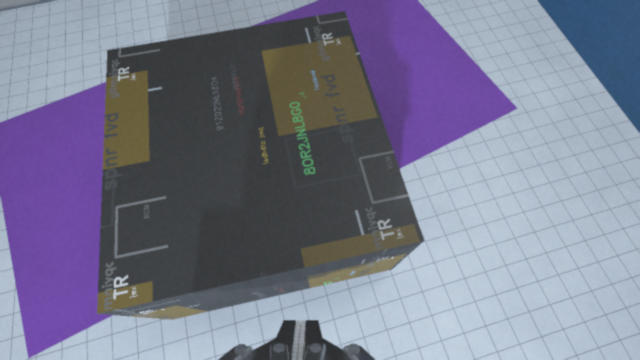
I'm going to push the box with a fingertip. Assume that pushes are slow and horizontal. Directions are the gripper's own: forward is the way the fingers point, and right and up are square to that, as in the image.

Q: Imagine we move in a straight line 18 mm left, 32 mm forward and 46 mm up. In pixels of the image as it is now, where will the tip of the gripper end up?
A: [270, 225]

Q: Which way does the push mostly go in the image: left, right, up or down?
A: up

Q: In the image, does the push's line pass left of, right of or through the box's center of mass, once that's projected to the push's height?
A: Through it

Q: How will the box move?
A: It slides along with almost no turn.

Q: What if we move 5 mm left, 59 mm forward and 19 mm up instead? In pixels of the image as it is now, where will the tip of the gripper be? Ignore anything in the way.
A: [298, 253]

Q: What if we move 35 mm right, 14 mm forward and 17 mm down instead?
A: [371, 353]

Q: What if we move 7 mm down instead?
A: [301, 355]

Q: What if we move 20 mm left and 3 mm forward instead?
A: [259, 338]

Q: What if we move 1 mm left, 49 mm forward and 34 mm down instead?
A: [305, 340]

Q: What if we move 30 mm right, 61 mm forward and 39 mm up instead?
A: [354, 221]
